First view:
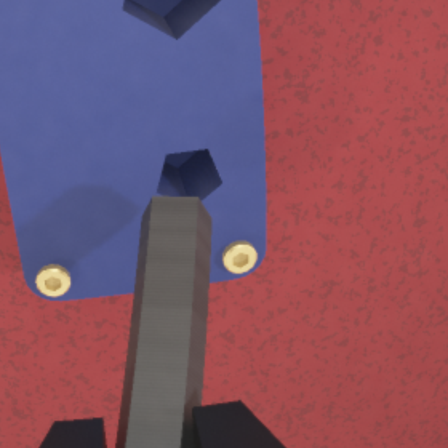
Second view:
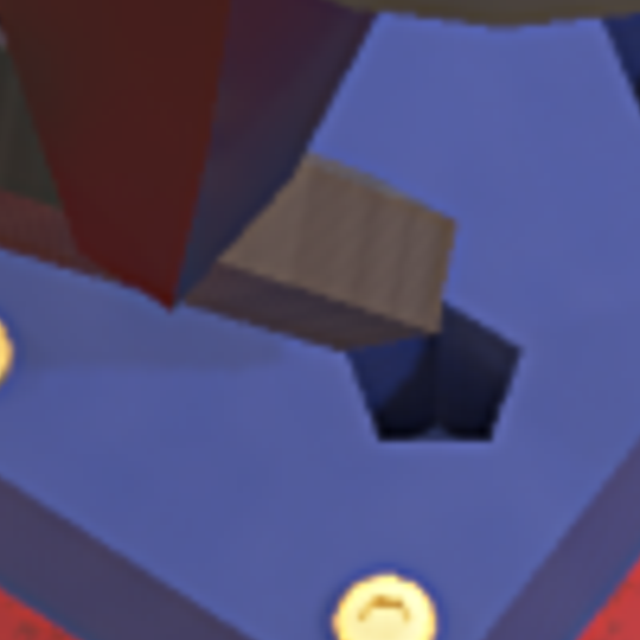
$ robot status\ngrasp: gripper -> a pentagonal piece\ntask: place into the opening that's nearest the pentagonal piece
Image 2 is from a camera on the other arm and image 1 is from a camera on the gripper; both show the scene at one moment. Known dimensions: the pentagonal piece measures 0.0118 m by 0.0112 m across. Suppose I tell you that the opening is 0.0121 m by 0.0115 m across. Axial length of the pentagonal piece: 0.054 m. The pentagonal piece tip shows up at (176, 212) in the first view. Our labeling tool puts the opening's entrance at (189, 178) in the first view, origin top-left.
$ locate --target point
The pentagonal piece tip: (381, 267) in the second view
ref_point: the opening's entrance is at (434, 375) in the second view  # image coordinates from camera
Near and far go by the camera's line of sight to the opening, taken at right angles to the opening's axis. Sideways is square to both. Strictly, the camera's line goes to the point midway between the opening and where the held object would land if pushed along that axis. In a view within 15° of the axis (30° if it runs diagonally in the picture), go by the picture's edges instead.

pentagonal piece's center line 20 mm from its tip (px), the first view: (167, 327)
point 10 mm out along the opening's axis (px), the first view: (198, 203)

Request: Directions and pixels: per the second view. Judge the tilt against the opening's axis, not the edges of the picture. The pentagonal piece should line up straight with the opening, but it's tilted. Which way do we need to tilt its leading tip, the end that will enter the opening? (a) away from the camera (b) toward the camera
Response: b

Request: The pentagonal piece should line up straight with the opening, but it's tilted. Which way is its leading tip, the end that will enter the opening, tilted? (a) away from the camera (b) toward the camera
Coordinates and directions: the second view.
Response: a

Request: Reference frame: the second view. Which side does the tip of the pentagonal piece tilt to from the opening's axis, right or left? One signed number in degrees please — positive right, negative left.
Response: +28

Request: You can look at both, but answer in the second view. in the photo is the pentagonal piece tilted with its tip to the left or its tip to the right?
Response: right

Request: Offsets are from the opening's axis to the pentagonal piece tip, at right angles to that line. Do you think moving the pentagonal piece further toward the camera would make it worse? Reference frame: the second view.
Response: No
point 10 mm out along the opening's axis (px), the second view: (433, 298)
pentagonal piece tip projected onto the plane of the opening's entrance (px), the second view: (384, 352)
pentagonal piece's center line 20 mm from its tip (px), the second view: (220, 211)
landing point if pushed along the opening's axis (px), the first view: (168, 183)
